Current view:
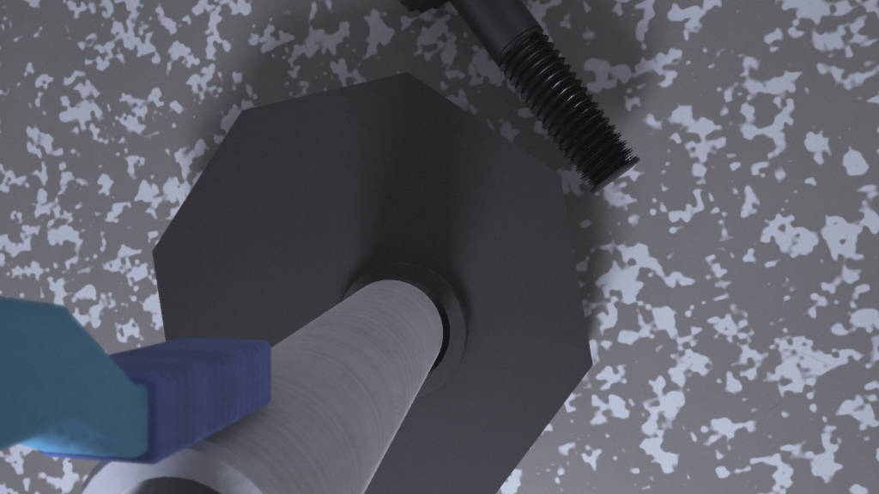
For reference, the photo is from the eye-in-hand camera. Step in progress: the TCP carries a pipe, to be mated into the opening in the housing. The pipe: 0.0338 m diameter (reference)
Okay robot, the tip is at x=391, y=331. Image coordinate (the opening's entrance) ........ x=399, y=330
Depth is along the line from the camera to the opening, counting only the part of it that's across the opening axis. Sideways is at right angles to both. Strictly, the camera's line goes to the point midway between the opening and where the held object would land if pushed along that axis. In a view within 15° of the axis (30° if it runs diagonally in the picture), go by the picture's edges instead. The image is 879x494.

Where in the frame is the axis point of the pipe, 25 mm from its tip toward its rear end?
x=370, y=353
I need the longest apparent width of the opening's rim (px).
104 px
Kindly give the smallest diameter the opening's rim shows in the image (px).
99 px
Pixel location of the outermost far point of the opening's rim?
x=355, y=352
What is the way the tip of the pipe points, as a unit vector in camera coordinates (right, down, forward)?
[0.16, -0.13, 0.98]
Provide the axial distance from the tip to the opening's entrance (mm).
11 mm
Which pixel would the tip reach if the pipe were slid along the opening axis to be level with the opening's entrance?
x=400, y=327
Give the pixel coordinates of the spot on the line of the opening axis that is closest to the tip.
x=390, y=335
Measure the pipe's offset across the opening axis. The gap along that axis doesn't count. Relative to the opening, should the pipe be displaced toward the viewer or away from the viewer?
Away from the viewer
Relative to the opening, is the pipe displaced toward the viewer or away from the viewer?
Toward the viewer
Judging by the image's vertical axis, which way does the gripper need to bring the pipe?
Down
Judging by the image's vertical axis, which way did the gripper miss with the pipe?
Up
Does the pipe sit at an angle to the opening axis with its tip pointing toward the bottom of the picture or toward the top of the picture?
Up
